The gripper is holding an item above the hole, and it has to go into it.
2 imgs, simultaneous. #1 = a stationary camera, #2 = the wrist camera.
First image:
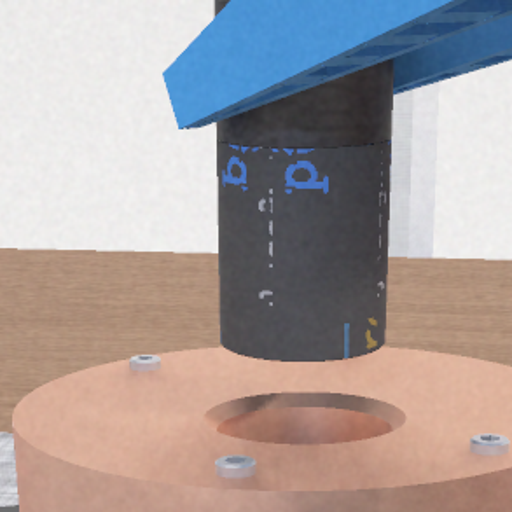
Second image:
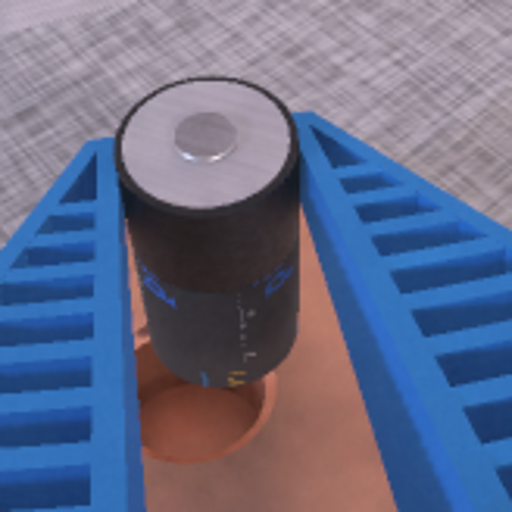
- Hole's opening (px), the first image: [304, 416]
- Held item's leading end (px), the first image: [302, 342]
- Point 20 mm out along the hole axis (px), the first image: [305, 284]
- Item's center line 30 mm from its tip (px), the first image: [303, 142]
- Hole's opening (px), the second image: [188, 386]
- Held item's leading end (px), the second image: [223, 324]
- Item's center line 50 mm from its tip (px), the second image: [205, 140]
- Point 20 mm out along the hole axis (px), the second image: [182, 327]
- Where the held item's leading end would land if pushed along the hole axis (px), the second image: [225, 351]
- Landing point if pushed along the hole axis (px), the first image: [302, 400]
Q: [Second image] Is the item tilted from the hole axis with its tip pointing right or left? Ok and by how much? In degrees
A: Right, 1 degree
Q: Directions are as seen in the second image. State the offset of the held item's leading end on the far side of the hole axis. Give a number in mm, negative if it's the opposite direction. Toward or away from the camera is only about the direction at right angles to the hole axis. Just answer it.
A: +6.8
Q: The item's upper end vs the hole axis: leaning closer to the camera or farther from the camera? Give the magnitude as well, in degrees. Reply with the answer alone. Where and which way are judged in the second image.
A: Closer, 2 degrees
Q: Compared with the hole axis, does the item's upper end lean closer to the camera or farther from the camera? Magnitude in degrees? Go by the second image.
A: Closer, 2 degrees
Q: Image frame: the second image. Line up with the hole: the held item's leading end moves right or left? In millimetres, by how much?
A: Left, 7.0 mm
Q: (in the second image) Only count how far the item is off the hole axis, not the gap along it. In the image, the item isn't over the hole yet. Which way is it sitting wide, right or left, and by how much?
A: Right, 7.0 mm
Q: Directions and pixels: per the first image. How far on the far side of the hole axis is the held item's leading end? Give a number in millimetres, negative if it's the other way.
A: +9.7
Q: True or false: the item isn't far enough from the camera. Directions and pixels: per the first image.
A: False
